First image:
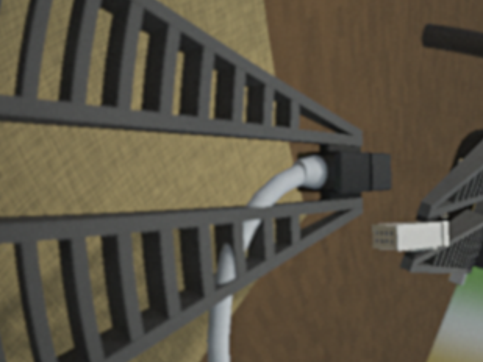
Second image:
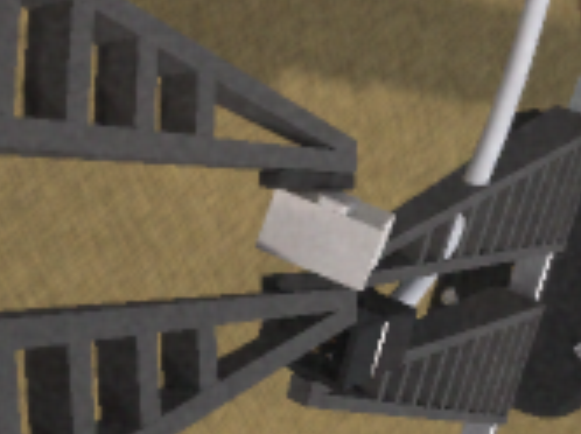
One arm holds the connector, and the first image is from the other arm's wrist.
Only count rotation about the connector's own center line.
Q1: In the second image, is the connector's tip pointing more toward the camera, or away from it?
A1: Away

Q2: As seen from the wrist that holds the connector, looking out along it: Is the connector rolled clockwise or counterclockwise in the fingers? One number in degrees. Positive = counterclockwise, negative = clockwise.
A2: -22
